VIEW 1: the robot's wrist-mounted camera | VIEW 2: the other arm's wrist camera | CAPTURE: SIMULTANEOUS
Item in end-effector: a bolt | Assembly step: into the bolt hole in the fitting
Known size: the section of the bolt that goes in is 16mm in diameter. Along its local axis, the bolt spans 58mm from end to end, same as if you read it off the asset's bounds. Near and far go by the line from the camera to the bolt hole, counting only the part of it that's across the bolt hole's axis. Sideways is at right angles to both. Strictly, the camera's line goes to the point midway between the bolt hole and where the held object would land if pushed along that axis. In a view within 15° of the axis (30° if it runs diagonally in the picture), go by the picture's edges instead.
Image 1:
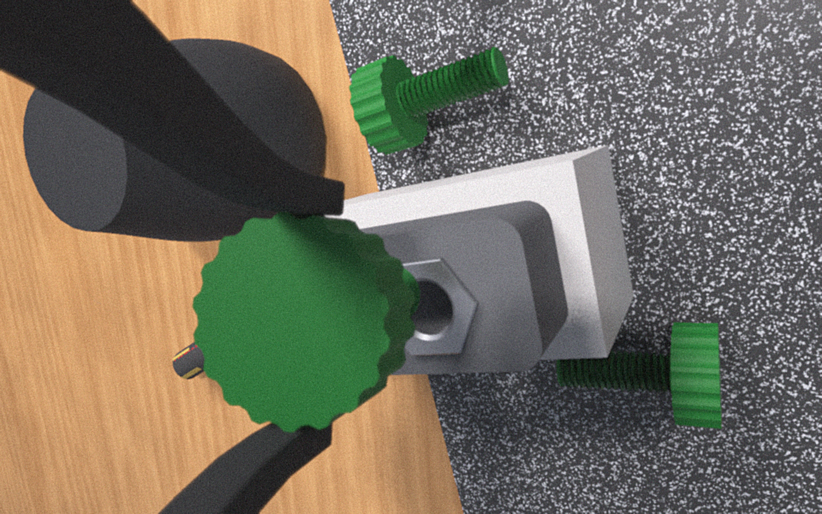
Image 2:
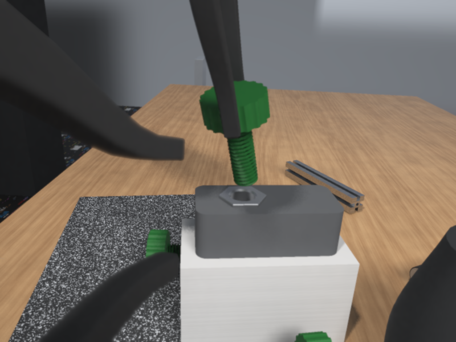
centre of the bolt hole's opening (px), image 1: (424, 309)
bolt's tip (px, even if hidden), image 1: (392, 293)
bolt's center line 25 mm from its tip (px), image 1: (357, 303)
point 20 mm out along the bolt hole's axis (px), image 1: (392, 332)
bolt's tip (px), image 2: (246, 179)
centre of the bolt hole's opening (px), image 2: (242, 194)
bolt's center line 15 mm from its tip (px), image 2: (243, 159)
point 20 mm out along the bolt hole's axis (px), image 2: (244, 167)
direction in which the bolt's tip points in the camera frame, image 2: [0.15, 0.82, 0.55]
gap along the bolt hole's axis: 15 mm
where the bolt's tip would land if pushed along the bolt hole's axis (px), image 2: (244, 201)
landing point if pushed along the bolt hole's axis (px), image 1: (417, 279)
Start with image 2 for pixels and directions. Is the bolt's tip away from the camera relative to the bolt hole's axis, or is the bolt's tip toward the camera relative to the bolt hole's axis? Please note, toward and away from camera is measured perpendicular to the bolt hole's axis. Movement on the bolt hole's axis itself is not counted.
toward
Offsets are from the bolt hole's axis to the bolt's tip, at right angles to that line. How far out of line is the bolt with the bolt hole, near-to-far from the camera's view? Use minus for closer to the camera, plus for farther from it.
-9 mm
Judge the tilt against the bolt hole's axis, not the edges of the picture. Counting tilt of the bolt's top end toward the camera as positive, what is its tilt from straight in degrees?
12.2°
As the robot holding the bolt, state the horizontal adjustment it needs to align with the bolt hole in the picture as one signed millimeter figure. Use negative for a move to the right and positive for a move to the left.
+2 mm
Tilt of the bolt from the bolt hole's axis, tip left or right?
right
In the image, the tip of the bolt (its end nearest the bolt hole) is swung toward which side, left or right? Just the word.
right
